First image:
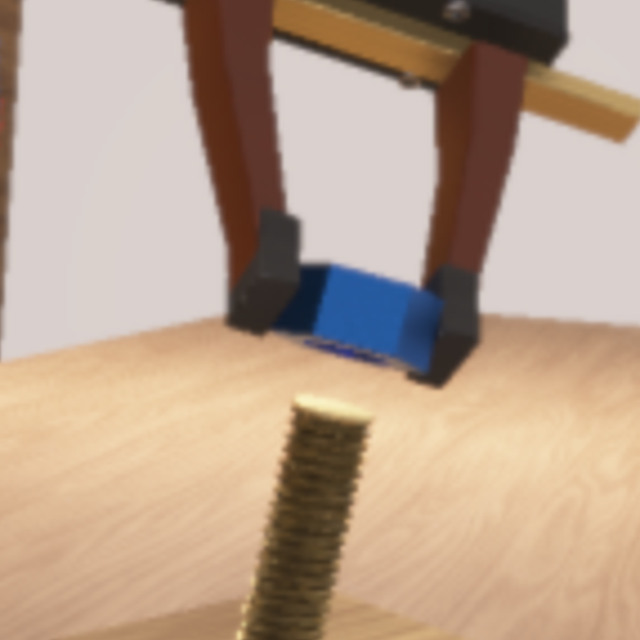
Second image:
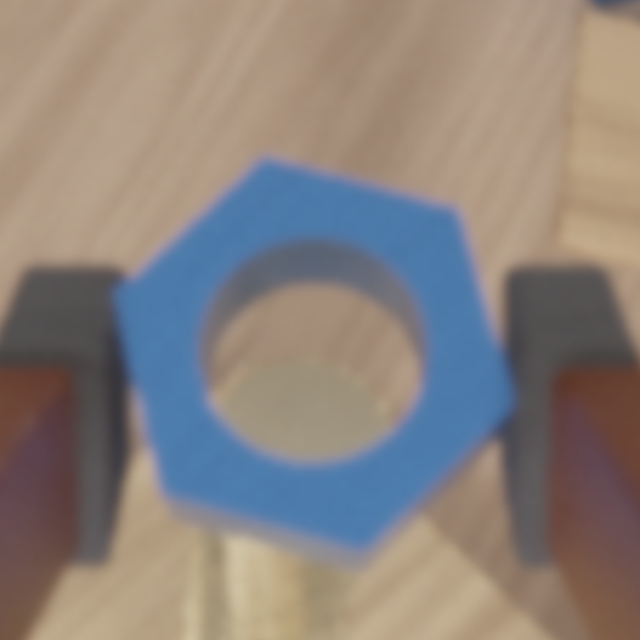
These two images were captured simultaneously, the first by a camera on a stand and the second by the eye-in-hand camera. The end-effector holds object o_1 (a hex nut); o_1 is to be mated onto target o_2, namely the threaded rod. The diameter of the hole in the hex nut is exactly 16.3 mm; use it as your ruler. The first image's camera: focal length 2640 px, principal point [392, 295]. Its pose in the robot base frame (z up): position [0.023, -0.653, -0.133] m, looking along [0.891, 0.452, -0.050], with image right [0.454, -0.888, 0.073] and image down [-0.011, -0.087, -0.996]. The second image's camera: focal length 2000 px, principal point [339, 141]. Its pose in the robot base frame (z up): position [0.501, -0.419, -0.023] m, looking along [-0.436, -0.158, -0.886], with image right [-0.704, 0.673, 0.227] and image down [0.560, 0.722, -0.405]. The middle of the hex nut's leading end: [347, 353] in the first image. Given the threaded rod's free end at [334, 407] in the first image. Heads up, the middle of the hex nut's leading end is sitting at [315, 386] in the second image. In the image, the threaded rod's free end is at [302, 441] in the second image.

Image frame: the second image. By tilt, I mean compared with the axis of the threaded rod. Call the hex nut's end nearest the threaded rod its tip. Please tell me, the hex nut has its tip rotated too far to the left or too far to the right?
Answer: Too far to the right.
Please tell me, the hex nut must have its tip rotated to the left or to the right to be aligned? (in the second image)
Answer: To the left.
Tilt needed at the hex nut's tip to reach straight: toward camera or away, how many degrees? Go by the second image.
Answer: Toward, 14°
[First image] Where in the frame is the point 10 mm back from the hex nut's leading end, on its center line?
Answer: [361, 300]
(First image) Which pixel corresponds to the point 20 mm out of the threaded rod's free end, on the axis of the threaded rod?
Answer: [359, 301]
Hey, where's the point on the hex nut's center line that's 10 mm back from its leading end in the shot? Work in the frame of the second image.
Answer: [313, 358]
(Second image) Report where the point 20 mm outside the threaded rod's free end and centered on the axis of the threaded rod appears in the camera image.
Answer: [327, 332]
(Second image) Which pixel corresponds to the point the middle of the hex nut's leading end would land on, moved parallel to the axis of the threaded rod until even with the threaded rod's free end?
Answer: [303, 439]
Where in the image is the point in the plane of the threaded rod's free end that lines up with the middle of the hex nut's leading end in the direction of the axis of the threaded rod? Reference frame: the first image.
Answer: [334, 408]
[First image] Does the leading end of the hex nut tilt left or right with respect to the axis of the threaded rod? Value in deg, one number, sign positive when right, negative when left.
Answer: -1
